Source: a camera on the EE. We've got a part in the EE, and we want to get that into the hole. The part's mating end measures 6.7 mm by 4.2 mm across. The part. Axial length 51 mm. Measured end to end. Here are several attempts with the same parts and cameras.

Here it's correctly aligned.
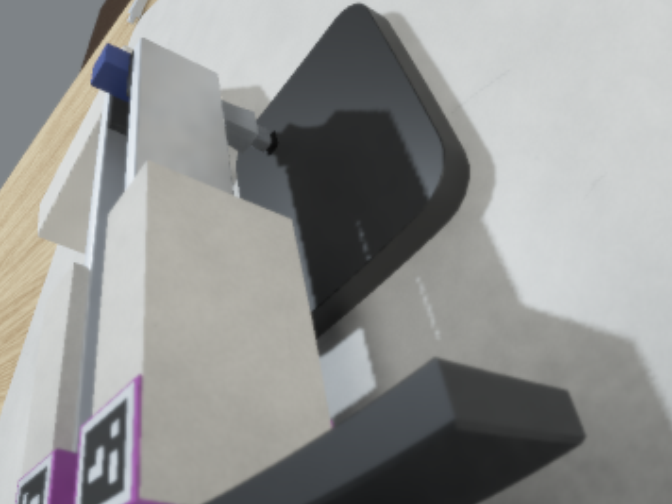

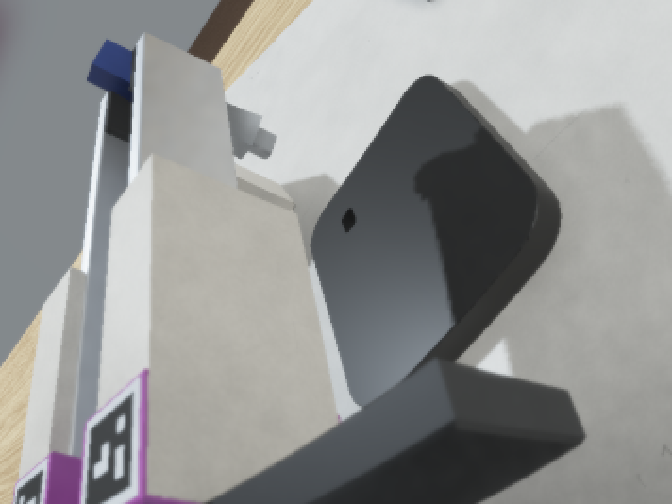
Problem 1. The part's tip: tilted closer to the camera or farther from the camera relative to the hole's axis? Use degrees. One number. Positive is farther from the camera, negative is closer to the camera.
-9

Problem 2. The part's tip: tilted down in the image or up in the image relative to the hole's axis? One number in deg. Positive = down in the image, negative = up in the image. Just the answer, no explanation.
1

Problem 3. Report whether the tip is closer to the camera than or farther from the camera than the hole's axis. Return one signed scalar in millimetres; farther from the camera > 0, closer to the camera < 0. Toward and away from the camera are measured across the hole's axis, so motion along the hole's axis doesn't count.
0.6

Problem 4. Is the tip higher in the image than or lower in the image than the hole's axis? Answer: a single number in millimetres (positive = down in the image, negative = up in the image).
-8.6

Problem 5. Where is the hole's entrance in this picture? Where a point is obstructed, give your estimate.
(348, 220)

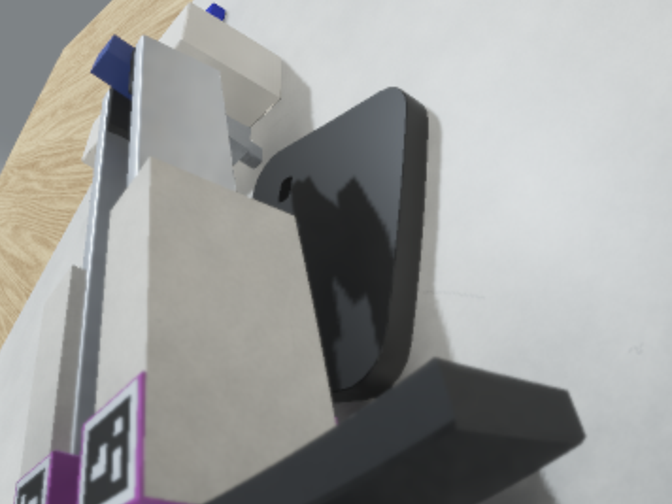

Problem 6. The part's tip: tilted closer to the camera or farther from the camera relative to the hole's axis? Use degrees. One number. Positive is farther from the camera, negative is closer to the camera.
-2

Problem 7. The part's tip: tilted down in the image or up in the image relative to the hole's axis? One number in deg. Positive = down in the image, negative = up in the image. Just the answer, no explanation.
5

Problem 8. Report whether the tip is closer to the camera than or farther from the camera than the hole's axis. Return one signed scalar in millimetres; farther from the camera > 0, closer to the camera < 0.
3.0

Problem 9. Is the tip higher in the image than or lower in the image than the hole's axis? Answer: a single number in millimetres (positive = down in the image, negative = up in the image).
-3.7

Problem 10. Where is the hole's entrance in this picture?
(285, 189)

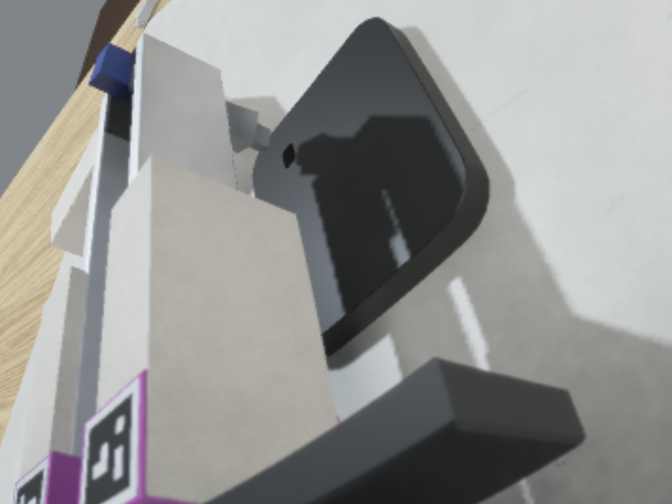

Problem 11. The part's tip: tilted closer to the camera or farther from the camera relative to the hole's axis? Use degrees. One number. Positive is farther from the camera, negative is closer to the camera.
0

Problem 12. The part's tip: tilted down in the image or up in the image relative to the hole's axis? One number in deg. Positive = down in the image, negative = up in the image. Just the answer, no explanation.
0

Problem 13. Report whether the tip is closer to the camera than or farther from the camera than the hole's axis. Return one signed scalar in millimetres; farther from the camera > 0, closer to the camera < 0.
1.3

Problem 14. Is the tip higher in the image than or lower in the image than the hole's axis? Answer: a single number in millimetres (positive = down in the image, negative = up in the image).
-1.0

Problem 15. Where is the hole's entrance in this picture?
(288, 155)

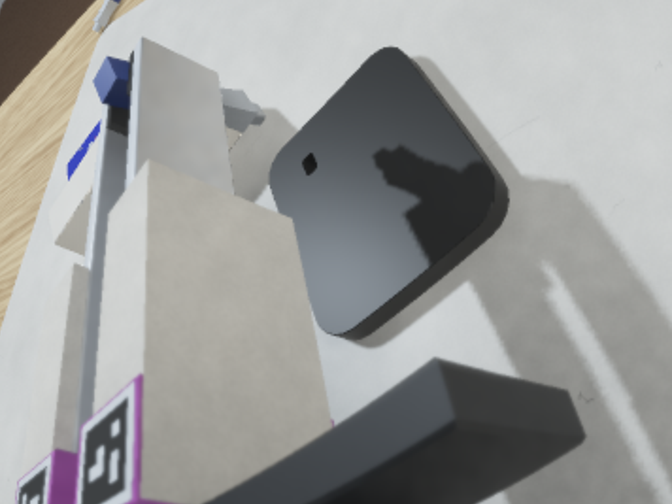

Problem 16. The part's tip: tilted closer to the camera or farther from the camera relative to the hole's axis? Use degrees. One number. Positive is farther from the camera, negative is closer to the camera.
9

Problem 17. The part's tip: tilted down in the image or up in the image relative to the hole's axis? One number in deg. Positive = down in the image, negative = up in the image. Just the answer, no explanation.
-13

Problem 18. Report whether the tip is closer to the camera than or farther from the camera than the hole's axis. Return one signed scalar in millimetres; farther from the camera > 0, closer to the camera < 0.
-2.3

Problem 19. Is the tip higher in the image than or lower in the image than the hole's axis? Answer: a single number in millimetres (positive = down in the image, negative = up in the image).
-5.2

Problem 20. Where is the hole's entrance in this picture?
(309, 164)

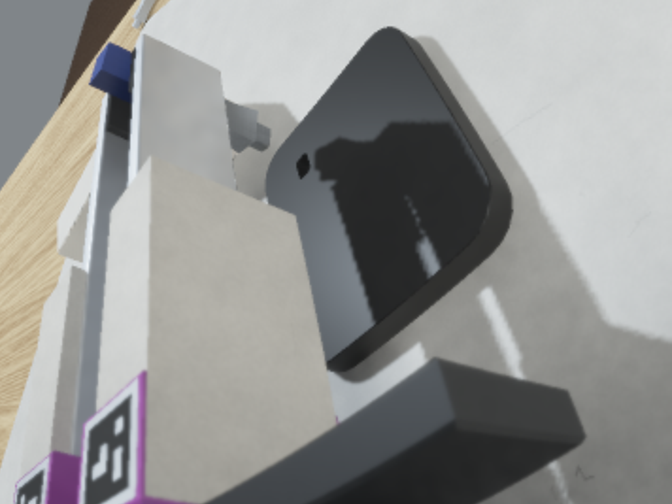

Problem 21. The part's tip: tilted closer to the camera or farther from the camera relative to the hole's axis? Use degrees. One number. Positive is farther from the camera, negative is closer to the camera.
-1

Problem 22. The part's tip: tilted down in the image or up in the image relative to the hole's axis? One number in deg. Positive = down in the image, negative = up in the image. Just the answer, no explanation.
1

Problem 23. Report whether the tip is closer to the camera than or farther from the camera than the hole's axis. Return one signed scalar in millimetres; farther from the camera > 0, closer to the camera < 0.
4.4

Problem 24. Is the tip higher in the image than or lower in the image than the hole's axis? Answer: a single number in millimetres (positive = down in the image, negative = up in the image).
-2.3

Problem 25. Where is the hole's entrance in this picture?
(303, 165)

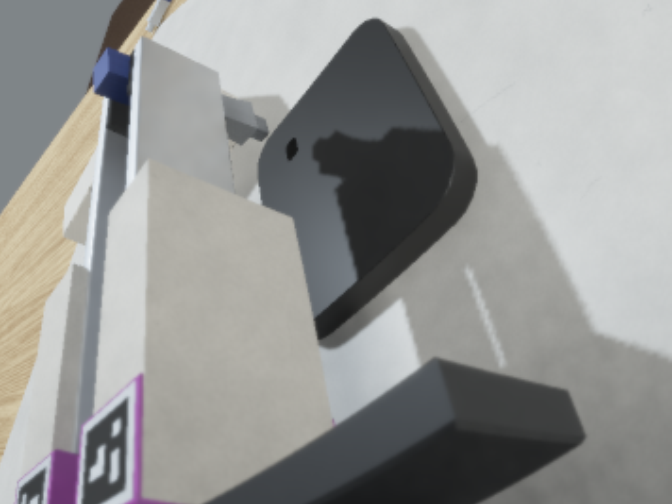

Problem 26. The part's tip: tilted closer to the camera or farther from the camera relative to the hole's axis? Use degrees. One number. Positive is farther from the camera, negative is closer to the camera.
9

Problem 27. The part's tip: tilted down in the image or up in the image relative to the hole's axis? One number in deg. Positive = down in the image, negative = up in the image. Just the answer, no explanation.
-5

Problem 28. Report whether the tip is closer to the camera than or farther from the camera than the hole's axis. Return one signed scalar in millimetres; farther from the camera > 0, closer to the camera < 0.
-2.5

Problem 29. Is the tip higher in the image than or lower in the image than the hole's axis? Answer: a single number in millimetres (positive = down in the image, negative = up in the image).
-1.4

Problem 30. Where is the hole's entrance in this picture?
(291, 149)

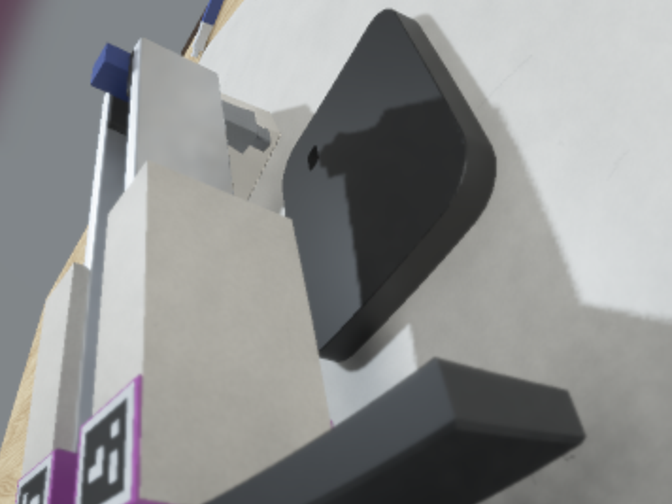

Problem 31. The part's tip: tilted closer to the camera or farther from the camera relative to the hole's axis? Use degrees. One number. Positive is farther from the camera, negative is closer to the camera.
9

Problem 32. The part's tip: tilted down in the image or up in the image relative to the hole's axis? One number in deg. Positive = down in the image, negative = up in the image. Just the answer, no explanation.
3

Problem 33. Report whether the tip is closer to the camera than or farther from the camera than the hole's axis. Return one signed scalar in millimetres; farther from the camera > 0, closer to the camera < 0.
5.2

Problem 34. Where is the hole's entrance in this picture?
(312, 158)
